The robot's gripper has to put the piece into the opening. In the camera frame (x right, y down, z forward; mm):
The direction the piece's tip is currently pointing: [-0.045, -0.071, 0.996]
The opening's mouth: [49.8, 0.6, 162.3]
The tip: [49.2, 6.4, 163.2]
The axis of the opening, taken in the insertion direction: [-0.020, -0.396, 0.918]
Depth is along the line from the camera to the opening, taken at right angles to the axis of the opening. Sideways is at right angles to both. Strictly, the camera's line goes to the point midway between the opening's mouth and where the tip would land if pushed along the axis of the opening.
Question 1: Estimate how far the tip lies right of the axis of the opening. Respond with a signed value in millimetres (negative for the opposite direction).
-4
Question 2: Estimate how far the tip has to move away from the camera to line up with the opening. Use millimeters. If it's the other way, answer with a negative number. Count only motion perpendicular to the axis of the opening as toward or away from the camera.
-4
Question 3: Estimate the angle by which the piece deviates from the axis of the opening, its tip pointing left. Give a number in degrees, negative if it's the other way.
13
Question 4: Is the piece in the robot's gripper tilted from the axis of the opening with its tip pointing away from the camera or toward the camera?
away
